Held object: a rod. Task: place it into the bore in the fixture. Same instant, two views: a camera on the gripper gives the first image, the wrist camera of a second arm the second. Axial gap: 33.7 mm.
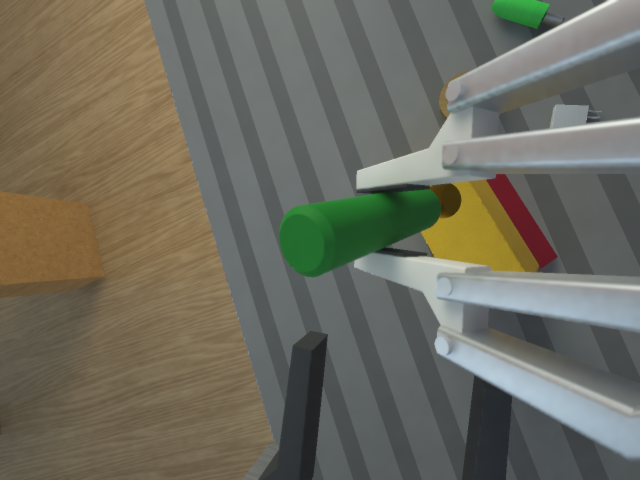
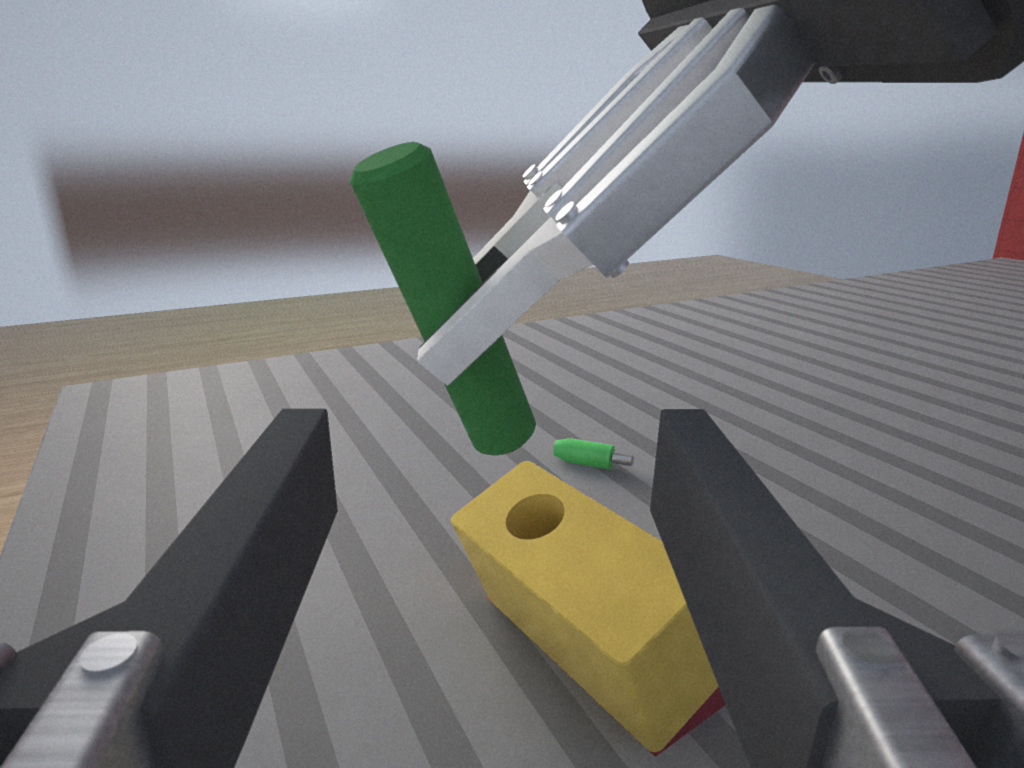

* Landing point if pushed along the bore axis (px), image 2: x=538, y=518
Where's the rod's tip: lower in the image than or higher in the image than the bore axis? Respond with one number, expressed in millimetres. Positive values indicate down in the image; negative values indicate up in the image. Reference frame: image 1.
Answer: 1.8
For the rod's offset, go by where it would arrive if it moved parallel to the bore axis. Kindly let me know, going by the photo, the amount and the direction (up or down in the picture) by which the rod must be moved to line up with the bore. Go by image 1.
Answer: Up, 1.8 mm
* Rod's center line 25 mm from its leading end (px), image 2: x=476, y=367
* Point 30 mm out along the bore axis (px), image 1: x=421, y=203
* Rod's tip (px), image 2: x=505, y=436
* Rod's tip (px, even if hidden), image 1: x=420, y=208
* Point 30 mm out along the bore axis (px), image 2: x=505, y=443
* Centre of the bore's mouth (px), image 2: x=534, y=515
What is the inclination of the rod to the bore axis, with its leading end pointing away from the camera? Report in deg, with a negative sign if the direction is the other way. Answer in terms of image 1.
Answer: -1
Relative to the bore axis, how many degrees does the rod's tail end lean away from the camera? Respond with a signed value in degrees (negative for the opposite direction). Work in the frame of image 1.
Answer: 1
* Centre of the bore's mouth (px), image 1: x=442, y=200
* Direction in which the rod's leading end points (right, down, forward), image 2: [0.31, 0.78, 0.55]
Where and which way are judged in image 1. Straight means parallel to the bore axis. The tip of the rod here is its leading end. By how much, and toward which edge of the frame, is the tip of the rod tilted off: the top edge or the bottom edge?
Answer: 2° toward the top edge
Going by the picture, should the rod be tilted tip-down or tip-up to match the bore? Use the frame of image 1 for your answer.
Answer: tip-down
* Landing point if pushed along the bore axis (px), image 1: x=443, y=203
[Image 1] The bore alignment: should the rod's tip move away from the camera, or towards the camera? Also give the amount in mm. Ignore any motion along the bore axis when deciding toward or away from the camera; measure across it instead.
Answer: 0.6 mm away
